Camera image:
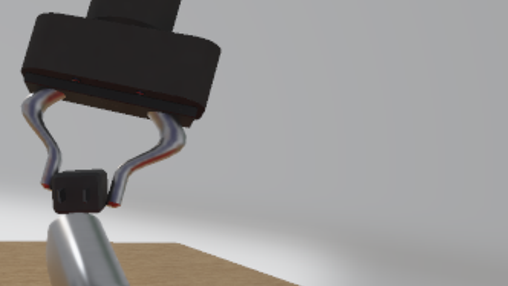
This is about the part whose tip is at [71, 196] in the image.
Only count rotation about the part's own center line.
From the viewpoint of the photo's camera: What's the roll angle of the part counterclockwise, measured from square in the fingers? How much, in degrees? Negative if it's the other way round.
17

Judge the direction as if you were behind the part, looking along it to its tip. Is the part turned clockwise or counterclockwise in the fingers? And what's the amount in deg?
clockwise, 17°

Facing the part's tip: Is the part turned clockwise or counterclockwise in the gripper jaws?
counterclockwise

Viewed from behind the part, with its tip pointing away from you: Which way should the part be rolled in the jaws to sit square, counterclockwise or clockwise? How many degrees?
counterclockwise, 17°
